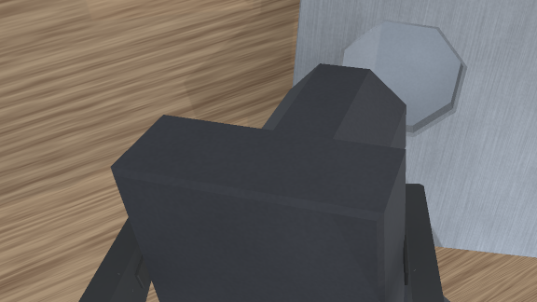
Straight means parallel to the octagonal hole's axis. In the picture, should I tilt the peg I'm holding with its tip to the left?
Yes
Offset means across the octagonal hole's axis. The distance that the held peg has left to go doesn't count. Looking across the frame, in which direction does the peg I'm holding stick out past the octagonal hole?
To the left.
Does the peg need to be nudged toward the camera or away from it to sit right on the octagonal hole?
Toward it
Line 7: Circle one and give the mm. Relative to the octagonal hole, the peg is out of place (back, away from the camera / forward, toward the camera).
Back, away from the camera, 5.7 mm
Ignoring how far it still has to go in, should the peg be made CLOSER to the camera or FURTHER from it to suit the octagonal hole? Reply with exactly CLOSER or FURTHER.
CLOSER
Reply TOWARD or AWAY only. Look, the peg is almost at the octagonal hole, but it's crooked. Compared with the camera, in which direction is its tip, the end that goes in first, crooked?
TOWARD
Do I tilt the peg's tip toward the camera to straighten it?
No.
